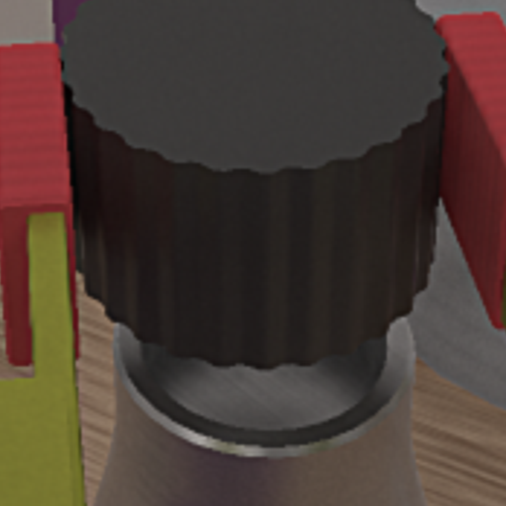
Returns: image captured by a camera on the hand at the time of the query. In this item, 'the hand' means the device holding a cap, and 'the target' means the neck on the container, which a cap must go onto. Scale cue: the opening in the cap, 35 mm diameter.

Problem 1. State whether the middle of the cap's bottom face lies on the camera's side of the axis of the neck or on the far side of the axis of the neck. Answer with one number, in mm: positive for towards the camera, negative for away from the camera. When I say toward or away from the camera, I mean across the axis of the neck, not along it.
-1

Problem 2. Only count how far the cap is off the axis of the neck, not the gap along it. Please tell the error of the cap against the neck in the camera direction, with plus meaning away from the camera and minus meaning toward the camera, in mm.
+1 mm

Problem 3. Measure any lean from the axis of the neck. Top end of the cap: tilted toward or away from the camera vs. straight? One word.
toward

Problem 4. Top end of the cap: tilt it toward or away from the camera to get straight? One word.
away

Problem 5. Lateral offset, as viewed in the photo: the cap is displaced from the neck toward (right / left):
Left

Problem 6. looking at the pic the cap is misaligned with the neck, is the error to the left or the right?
to the left
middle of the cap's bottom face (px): (250, 233)
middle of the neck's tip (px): (262, 336)
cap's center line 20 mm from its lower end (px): (250, 86)
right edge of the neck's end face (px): (408, 341)
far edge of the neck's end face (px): (262, 241)
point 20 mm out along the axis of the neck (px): (263, 194)
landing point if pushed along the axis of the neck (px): (249, 329)
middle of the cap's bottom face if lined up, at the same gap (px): (263, 240)
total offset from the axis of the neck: 2 mm
